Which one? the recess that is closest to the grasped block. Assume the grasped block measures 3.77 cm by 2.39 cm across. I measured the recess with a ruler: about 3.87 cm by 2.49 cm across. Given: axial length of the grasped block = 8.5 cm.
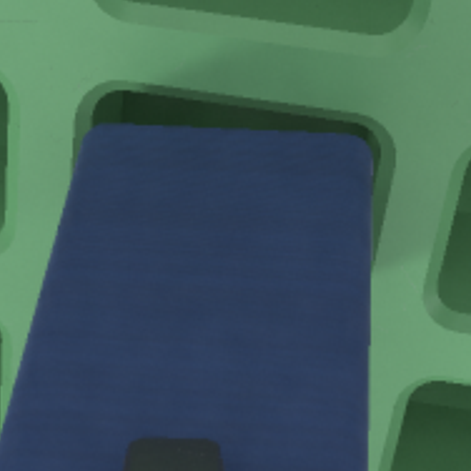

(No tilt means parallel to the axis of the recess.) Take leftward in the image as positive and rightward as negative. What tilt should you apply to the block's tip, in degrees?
-2°
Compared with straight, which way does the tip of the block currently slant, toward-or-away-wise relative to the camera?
Toward the camera
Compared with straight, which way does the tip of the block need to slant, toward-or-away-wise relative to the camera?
Away from the camera
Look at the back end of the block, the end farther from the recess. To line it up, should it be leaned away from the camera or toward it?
Toward it
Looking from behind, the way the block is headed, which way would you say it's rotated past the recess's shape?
Counterclockwise.
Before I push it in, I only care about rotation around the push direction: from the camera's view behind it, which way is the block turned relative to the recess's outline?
Counterclockwise
